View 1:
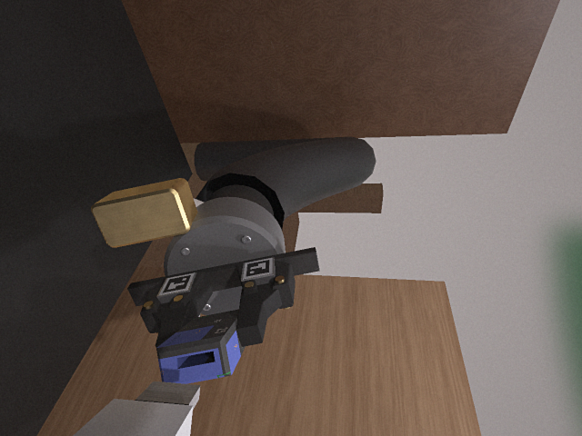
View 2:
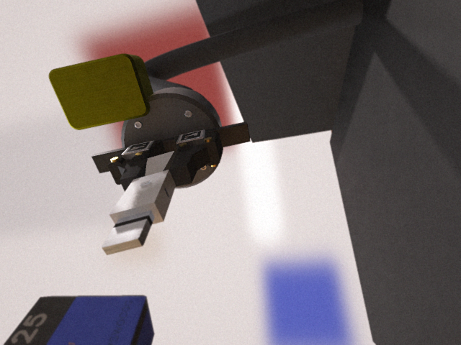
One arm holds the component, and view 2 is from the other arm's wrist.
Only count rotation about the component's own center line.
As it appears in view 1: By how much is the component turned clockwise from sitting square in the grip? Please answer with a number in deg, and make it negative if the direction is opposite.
5
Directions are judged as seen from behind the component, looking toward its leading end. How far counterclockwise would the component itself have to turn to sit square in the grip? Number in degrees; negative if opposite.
5
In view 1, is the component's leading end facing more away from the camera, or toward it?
away
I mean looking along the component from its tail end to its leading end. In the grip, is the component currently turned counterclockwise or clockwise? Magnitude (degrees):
5° clockwise
